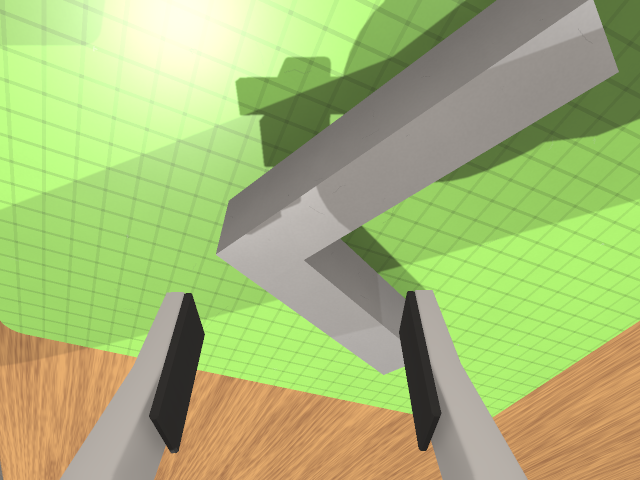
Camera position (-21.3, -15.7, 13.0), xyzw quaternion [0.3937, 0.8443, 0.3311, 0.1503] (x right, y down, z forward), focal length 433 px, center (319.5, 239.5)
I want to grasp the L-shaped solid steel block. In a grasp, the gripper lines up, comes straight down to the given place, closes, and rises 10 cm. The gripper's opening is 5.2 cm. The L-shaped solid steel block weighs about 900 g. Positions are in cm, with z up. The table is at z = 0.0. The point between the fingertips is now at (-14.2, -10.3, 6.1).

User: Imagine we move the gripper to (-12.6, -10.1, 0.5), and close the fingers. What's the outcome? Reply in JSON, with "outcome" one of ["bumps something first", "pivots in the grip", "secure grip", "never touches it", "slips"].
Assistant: {"outcome": "secure grip"}

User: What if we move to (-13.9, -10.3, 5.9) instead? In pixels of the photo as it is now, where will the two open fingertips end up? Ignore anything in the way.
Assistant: (195, 312) and (394, 310)

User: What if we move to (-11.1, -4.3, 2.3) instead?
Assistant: (307, 333) and (432, 332)

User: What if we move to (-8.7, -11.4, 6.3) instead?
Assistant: (77, 390) and (246, 389)

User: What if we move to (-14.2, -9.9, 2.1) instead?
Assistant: (234, 221) and (392, 220)

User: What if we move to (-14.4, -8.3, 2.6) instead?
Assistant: (278, 251) and (434, 249)

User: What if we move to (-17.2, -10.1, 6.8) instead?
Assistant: (271, 278) and (519, 275)
